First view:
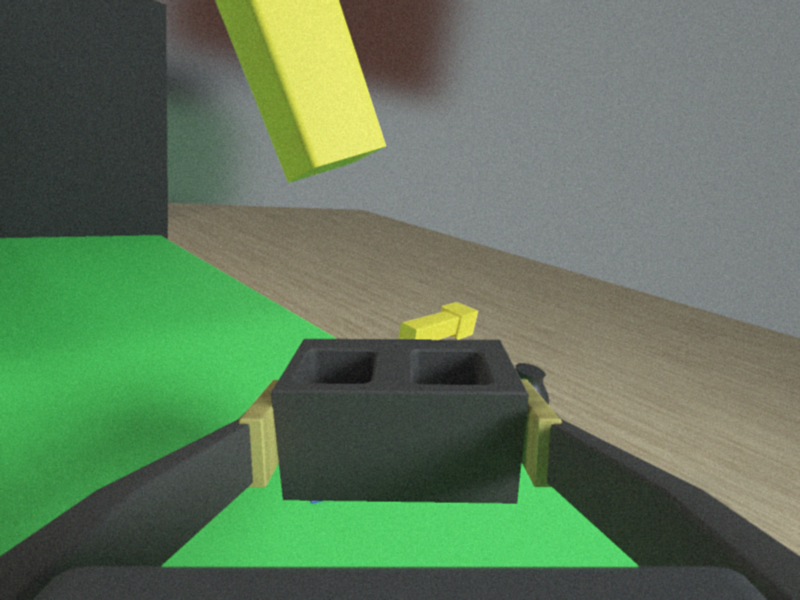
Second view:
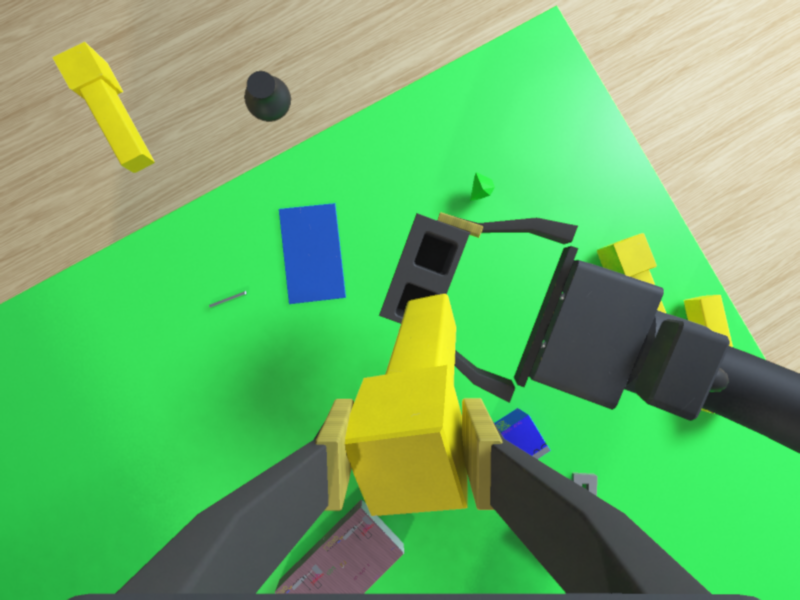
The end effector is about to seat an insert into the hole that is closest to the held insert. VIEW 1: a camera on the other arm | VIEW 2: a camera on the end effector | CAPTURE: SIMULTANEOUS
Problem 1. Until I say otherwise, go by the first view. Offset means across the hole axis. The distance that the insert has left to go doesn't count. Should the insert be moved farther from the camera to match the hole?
Yes
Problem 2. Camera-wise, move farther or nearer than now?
Farther
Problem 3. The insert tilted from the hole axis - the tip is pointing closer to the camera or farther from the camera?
Closer
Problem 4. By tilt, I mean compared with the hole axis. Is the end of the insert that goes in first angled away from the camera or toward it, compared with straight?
toward
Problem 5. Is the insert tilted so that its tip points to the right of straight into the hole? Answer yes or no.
yes
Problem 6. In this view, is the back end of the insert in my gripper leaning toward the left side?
Yes
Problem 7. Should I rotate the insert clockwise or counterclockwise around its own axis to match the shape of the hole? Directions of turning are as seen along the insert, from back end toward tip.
Clockwise
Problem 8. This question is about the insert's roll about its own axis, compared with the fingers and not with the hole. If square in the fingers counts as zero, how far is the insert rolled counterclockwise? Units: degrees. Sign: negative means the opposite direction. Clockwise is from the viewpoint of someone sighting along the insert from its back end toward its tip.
15
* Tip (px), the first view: (335, 165)
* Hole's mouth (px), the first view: (337, 364)
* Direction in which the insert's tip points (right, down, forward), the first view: [0.32, 0.91, 0.26]
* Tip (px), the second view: (431, 316)
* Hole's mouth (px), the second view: (416, 304)
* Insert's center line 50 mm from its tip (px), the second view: (423, 365)
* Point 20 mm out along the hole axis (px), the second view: (417, 308)
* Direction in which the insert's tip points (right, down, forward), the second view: [0.14, -0.39, 0.91]
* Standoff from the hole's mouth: 63.0 mm
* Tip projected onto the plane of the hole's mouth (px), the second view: (425, 302)
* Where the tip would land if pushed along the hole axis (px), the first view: (345, 372)
